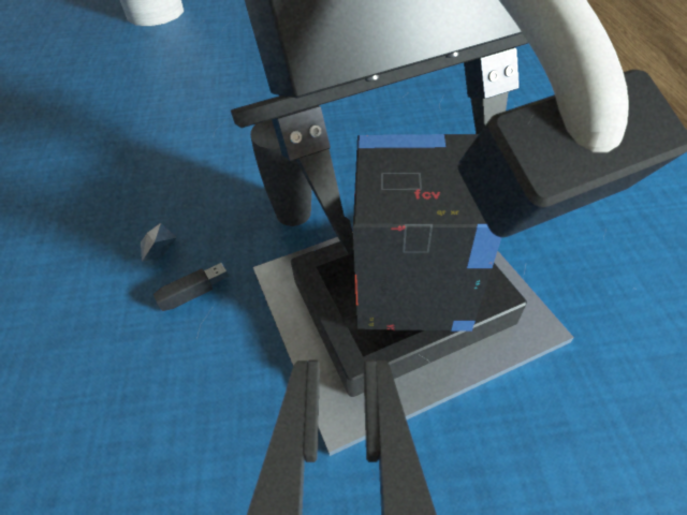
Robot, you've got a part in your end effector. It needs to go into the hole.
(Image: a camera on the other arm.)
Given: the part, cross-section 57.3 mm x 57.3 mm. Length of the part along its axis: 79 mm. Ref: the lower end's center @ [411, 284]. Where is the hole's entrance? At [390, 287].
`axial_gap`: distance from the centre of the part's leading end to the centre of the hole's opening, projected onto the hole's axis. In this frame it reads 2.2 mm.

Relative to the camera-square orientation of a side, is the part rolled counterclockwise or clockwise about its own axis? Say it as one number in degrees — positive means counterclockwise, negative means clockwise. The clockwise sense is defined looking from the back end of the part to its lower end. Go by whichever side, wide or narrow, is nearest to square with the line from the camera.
7
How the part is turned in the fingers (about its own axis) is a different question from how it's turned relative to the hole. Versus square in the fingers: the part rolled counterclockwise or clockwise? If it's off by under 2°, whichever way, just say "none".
Clockwise
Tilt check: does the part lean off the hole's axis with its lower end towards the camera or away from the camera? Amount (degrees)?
Away, 1°
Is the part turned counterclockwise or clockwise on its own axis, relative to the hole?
Clockwise
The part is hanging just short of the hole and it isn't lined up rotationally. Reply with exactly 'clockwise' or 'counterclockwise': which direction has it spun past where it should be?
clockwise
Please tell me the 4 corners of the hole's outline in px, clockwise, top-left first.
[315, 266], [412, 230], [471, 310], [362, 356]
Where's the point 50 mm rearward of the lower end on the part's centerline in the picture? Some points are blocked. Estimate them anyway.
[418, 222]
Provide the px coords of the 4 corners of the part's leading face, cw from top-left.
[362, 245], [458, 246], [469, 330], [359, 328]
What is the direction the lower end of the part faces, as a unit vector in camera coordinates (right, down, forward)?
[0.05, 0.63, 0.77]
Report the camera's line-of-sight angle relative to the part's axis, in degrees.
36°
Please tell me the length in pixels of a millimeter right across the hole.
1.8
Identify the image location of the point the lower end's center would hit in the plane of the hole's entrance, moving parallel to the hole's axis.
[411, 287]
